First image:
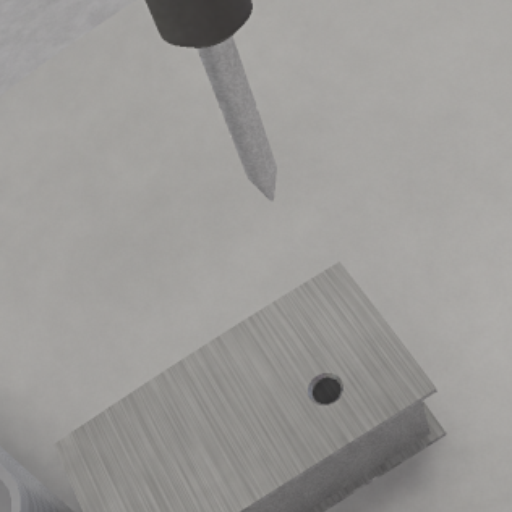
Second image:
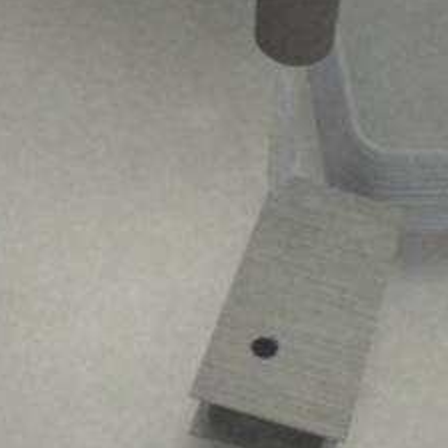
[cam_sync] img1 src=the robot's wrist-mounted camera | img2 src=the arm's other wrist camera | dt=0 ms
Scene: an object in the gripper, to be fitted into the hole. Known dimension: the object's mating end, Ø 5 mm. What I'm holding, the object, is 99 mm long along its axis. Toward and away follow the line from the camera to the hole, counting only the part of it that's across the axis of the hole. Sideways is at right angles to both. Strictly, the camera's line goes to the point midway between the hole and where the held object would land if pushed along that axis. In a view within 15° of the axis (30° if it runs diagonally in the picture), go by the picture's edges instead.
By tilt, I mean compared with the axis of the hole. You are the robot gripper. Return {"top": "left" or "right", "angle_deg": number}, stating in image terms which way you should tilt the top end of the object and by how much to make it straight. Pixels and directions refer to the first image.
{"top": "left", "angle_deg": 3}

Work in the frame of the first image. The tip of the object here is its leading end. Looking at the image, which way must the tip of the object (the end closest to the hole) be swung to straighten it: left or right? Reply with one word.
right

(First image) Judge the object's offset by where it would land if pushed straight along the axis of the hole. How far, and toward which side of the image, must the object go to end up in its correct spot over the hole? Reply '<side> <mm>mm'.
left 6.2mm

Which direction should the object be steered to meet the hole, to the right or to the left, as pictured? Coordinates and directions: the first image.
It should be steered to the left.

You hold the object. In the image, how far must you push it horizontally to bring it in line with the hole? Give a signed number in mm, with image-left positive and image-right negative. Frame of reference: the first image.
+6.2 mm
